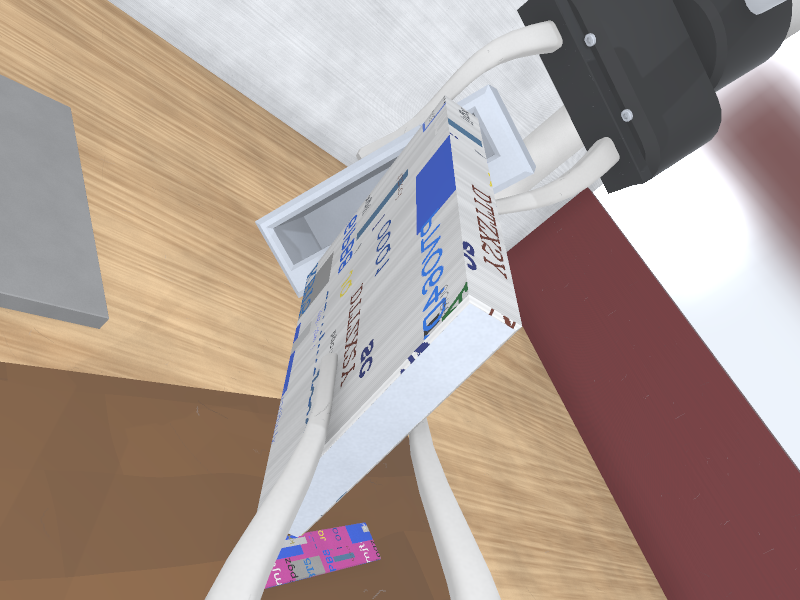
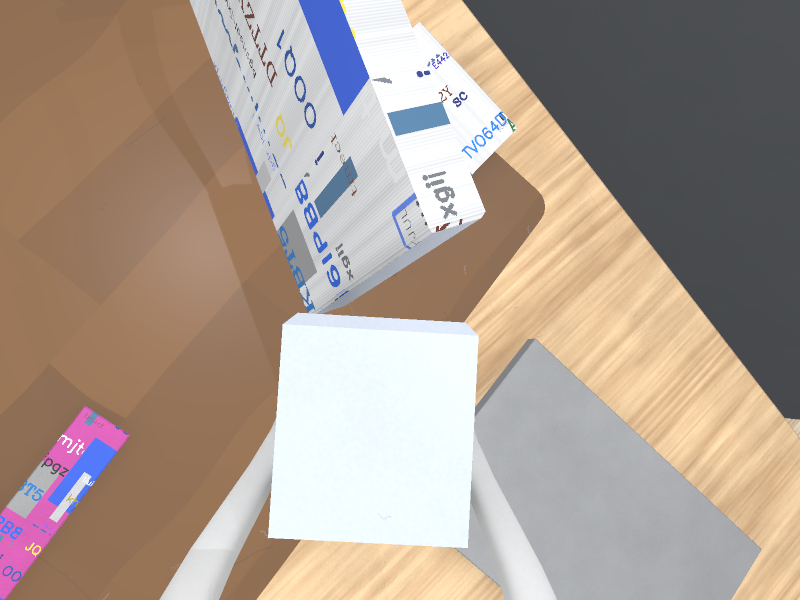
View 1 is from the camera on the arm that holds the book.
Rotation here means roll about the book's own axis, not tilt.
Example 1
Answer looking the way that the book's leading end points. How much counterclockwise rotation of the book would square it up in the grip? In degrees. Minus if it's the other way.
31
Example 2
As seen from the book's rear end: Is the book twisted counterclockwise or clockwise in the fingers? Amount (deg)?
31 degrees clockwise
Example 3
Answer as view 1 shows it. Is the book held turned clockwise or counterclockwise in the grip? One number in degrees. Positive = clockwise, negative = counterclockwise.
31
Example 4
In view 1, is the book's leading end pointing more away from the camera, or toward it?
Away
